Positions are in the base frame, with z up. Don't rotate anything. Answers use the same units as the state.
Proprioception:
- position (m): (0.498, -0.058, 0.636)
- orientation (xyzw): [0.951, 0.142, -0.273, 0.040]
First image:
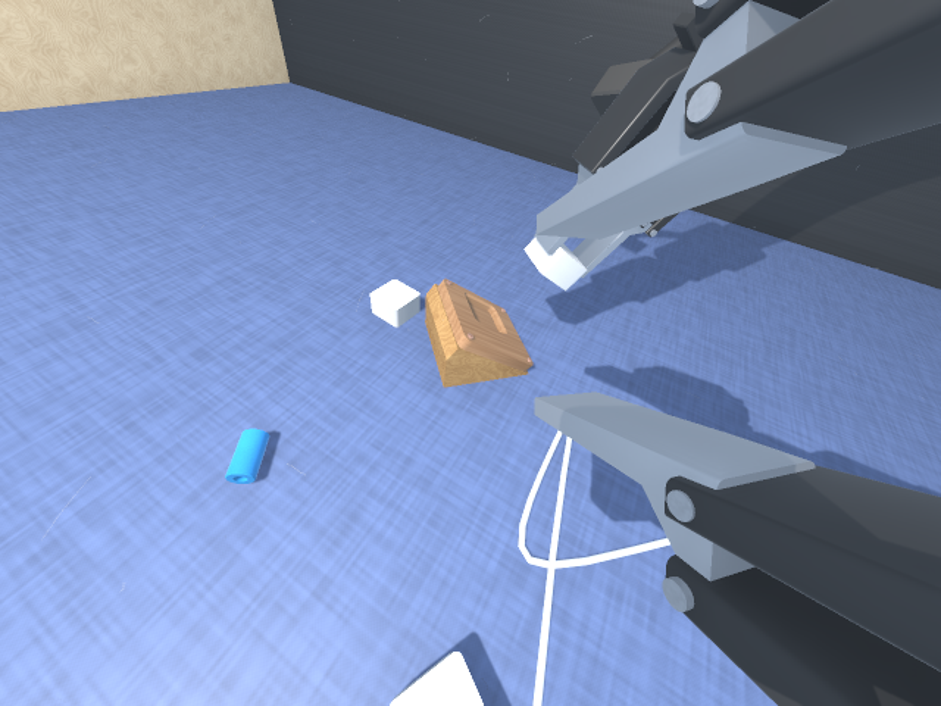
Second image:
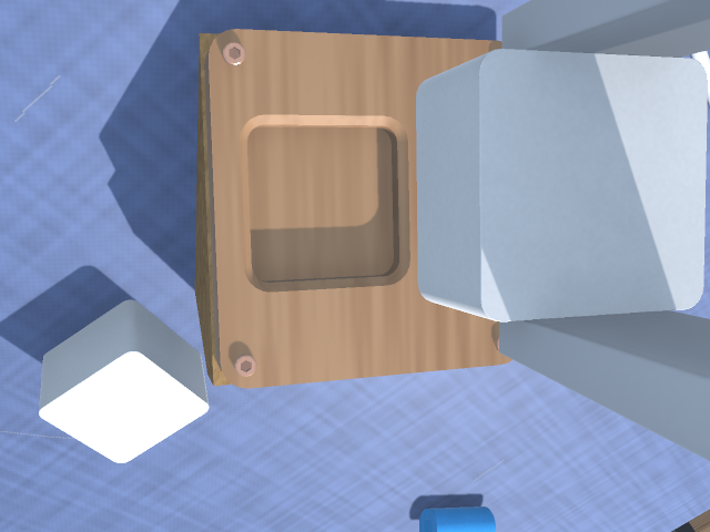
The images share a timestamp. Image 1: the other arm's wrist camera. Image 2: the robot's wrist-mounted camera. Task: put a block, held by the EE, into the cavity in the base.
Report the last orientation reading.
[0.951, 0.142, -0.273, 0.040]
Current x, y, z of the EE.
(0.498, -0.058, 0.636)
